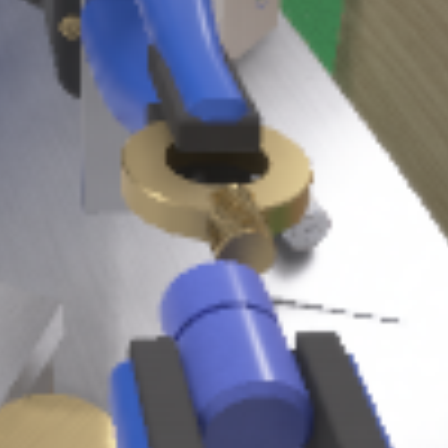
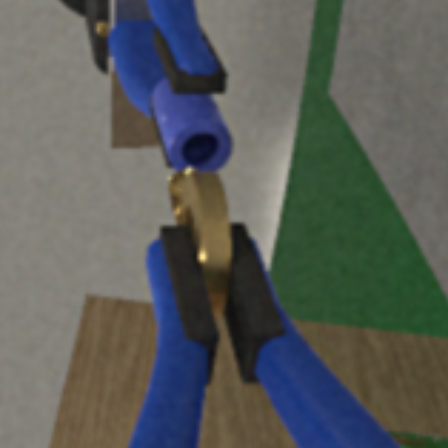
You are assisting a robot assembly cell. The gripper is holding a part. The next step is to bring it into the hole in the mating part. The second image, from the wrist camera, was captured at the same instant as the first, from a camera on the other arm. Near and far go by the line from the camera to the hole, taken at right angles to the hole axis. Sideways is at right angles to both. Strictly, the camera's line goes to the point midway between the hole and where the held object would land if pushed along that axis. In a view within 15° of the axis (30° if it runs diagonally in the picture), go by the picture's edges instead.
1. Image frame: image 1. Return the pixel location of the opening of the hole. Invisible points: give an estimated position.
[213, 306]
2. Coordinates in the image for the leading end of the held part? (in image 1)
[246, 257]
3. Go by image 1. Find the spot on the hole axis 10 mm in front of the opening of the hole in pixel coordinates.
[199, 261]
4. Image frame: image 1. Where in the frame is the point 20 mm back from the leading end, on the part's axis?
[215, 173]
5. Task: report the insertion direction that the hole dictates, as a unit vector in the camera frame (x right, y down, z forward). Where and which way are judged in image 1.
[0.05, 0.65, -0.76]
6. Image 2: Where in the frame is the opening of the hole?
[201, 149]
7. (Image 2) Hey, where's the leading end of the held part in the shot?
[187, 184]
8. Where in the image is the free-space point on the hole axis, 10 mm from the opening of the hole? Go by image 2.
[211, 176]
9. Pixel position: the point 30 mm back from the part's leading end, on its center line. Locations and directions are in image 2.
[210, 282]
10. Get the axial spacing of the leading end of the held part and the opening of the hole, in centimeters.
0.52 cm
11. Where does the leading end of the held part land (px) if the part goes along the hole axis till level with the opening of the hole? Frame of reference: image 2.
[182, 170]
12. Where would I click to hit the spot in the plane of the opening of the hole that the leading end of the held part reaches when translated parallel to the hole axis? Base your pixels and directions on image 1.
[255, 280]
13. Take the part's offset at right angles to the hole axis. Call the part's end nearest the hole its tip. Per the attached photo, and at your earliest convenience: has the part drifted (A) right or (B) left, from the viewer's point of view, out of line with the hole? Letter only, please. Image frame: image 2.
B
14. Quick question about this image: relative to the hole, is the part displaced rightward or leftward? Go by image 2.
It's displaced leftward.
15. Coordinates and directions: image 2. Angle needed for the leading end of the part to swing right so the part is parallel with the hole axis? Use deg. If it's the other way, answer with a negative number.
-2
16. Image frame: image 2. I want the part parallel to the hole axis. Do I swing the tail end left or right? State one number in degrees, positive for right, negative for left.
2
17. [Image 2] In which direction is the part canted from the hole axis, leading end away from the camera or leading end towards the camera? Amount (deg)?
away, 1°
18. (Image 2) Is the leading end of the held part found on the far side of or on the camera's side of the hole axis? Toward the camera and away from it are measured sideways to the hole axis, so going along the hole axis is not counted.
far side
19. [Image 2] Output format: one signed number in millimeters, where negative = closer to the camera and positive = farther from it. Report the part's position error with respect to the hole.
3.3
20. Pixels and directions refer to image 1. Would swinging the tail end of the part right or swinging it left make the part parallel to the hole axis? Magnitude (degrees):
left, 1°
